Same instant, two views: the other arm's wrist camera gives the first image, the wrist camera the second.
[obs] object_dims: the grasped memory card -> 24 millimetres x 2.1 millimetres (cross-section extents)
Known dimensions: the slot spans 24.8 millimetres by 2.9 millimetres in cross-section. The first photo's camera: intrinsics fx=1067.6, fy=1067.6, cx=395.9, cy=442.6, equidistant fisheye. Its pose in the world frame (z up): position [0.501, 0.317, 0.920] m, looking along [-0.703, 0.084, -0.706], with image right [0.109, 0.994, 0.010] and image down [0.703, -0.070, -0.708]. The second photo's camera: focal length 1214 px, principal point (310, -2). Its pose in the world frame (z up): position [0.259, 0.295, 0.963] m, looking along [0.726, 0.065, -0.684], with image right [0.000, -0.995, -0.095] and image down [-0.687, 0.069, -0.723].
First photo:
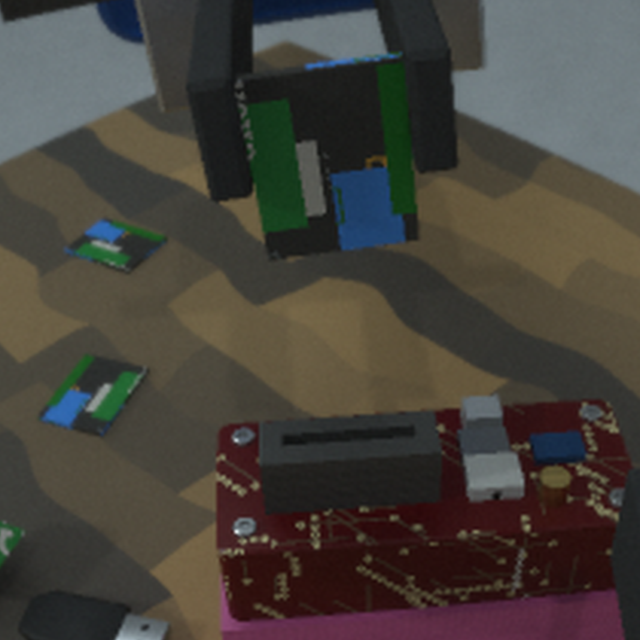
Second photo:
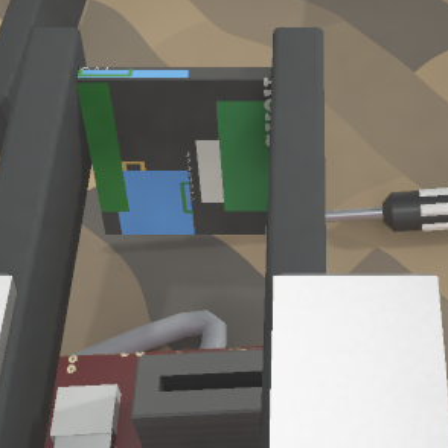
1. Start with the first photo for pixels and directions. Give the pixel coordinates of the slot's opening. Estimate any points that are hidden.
(348, 435)
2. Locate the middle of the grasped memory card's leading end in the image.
(343, 247)
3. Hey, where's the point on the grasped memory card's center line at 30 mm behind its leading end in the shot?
(319, 78)
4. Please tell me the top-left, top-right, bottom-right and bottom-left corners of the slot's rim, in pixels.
(281, 434), (414, 425), (416, 436), (281, 445)
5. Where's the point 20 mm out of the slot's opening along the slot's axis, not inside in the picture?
(346, 352)
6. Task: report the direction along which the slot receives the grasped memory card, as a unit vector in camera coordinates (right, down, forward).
[-0.01, 0.71, 0.71]
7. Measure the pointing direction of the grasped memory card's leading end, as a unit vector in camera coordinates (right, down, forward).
[0.08, 0.69, 0.71]
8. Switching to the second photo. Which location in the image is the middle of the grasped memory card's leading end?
(192, 229)
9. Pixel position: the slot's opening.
(233, 380)
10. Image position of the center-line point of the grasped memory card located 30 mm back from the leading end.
(175, 83)
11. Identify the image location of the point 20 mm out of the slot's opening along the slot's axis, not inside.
(215, 313)
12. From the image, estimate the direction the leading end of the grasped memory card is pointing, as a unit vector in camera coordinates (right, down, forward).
[0.00, 0.73, 0.68]
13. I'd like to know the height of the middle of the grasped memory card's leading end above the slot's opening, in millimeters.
41.8 mm
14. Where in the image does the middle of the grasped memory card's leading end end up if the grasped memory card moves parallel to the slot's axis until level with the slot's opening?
(233, 380)
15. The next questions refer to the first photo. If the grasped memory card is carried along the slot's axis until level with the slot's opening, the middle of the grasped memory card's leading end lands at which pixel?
(349, 435)
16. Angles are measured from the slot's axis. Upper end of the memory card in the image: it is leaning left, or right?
left
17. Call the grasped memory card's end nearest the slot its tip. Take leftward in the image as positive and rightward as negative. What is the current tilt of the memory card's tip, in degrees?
-5.4°
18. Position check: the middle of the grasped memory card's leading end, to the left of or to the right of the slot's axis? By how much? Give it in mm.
0.0 mm
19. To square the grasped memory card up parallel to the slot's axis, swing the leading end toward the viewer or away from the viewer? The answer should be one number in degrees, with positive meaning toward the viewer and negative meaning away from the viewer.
+0.6
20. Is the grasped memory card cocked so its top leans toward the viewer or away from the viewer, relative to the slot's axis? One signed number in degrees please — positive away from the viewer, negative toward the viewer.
-0.6
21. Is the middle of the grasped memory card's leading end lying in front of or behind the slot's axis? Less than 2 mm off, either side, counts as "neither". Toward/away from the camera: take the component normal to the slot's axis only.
neither
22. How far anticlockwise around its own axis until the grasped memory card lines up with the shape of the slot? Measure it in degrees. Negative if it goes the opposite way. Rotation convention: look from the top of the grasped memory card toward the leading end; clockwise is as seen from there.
0.0
